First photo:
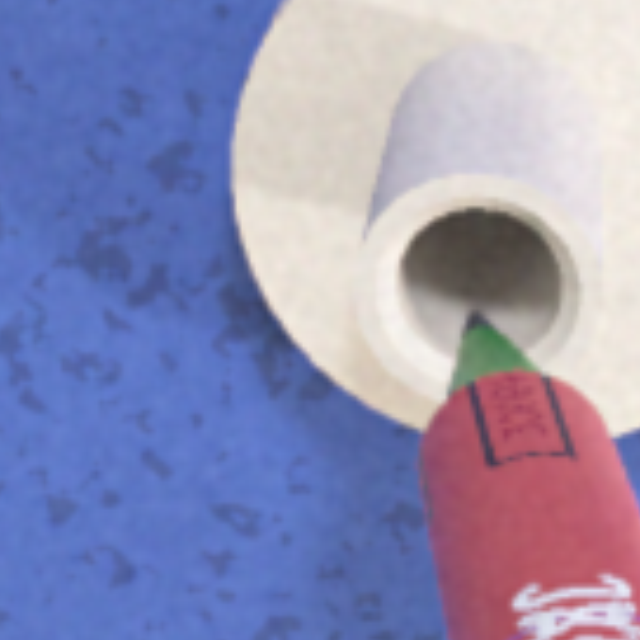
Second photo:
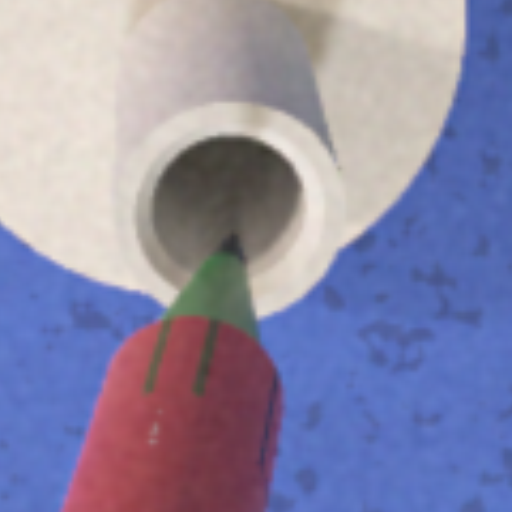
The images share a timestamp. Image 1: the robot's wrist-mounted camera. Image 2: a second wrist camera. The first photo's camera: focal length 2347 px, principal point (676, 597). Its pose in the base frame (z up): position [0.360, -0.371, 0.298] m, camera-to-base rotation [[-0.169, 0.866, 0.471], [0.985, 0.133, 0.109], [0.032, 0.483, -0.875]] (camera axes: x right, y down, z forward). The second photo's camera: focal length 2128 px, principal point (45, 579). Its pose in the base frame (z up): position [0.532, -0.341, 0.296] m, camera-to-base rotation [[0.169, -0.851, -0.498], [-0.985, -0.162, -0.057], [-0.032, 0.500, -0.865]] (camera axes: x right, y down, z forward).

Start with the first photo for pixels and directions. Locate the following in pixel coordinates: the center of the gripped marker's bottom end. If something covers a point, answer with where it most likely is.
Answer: (474, 319)
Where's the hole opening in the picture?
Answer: (478, 294)
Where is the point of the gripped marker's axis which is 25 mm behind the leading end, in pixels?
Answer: (500, 409)
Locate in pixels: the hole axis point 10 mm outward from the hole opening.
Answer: (474, 330)
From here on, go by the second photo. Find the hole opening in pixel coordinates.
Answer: (229, 215)
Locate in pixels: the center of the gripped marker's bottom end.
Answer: (232, 240)
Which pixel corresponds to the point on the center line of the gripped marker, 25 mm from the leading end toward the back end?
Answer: (208, 339)
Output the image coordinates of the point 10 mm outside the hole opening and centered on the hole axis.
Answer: (233, 247)
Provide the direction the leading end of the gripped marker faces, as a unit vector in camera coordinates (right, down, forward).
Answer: [0.17, -0.53, 0.83]
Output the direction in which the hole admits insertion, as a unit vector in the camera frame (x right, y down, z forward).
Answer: [0.03, -0.50, 0.87]
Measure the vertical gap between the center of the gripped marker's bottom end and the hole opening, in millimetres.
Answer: 7.4
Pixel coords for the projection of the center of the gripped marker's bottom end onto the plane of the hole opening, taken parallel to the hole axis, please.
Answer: (229, 216)
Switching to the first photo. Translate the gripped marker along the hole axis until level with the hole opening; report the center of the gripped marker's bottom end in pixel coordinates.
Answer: (477, 292)
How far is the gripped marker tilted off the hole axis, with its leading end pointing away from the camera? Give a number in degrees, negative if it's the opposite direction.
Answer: 4
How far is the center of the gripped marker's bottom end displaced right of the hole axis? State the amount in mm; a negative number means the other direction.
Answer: -0.1
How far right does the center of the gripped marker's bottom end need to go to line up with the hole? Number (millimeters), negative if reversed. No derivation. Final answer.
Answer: 0.1
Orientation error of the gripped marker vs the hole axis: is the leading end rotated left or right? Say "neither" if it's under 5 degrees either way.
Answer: left
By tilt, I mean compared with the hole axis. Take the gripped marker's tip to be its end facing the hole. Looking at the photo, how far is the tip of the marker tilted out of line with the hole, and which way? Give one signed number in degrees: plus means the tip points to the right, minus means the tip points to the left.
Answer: -8°
